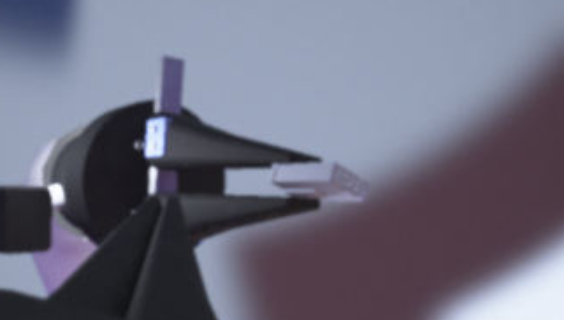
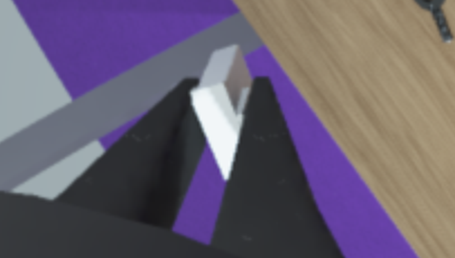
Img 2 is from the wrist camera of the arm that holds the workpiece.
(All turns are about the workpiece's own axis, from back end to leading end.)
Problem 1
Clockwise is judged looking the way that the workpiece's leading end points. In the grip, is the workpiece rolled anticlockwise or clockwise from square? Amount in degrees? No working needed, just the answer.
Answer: 16.9 degrees anticlockwise
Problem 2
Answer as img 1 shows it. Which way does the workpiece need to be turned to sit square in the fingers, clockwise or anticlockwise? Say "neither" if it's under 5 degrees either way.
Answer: Anticlockwise
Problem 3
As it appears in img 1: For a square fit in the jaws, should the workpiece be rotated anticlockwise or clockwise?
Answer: Anticlockwise
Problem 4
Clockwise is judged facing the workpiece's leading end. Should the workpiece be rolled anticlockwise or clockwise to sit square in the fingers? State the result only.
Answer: Anticlockwise
